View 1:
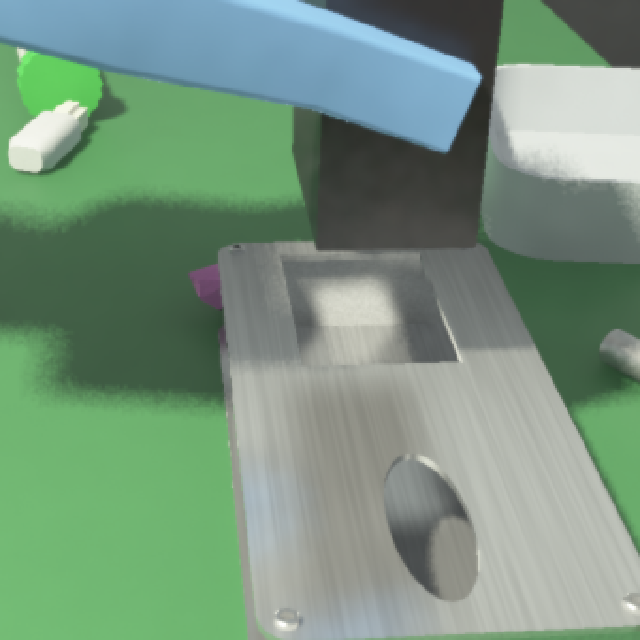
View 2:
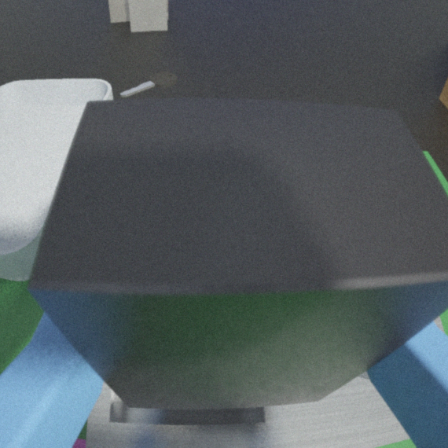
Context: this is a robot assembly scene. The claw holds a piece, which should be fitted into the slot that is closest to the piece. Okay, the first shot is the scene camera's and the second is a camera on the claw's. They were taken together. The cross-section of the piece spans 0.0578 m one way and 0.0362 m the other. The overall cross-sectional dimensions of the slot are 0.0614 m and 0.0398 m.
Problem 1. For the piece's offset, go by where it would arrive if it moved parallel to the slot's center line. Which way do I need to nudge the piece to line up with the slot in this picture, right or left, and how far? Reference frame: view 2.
Left, 11.6 mm

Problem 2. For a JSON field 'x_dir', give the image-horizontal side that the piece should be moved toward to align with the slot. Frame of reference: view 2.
left

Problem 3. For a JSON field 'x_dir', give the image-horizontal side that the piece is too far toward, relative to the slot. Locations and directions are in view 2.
right

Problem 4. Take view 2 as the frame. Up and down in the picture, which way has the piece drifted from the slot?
Down

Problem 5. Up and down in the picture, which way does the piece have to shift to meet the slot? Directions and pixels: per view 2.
Up

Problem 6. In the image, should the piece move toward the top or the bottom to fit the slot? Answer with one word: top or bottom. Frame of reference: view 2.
top
